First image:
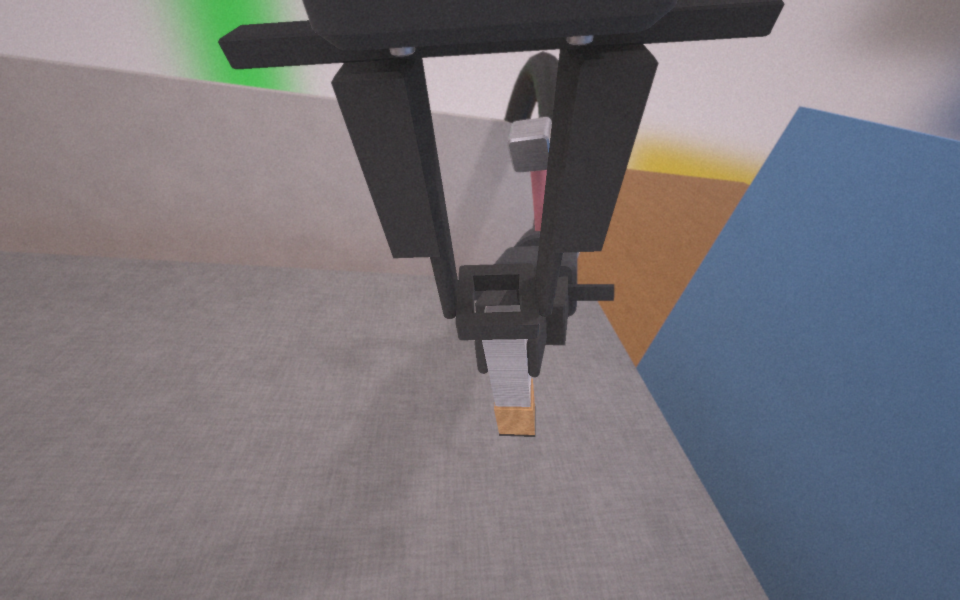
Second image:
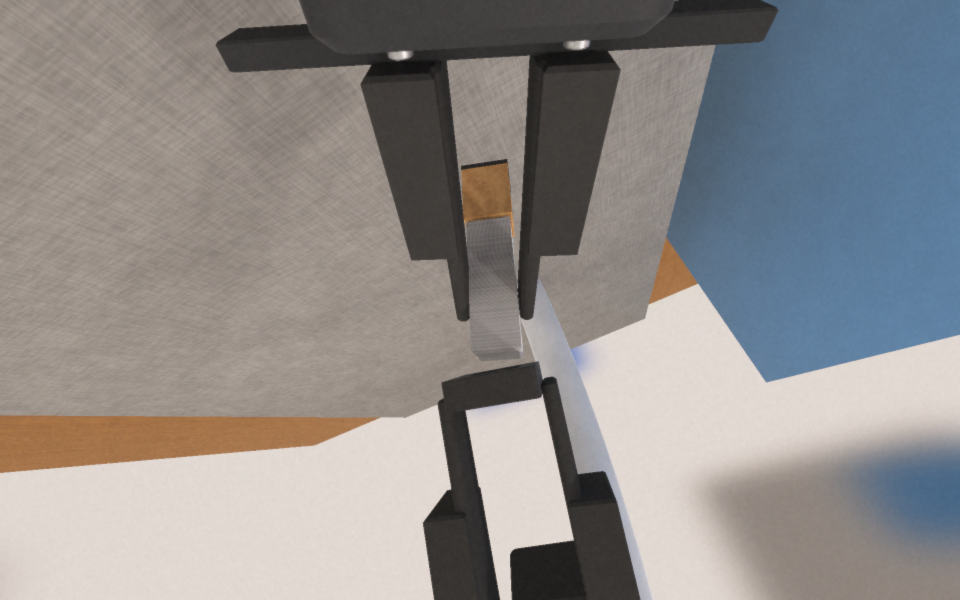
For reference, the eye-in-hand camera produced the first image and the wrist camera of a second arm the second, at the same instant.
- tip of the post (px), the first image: [503, 317]
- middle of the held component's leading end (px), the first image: [497, 307]
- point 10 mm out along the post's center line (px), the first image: [500, 301]
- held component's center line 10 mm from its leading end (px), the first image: [496, 294]
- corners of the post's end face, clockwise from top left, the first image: [486, 306], [521, 304], [520, 330], [483, 330]
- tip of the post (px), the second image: [498, 356]
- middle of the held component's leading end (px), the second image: [494, 370]
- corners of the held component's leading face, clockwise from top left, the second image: [439, 382], [464, 374], [539, 360], [534, 365]
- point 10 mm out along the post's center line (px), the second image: [500, 380]
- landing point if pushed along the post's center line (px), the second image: [493, 356]
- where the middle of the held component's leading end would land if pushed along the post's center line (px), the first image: [498, 316]
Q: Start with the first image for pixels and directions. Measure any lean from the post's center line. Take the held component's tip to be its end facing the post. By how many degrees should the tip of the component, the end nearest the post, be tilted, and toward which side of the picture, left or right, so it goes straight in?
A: 4° to the right
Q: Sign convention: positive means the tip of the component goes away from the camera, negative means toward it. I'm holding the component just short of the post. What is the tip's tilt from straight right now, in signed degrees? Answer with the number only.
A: 12
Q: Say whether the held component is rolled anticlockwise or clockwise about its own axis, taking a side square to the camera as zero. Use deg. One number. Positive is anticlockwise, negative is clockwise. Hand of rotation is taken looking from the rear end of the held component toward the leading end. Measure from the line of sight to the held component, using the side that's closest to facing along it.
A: 0
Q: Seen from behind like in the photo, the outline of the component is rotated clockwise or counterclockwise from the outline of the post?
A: counterclockwise
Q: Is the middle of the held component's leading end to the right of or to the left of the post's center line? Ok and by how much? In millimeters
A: left, 2.1 mm
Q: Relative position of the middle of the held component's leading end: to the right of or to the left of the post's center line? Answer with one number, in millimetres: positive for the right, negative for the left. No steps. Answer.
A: -2.1
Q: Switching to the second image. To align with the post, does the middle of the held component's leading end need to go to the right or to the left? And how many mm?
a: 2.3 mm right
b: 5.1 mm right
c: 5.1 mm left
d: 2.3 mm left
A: a
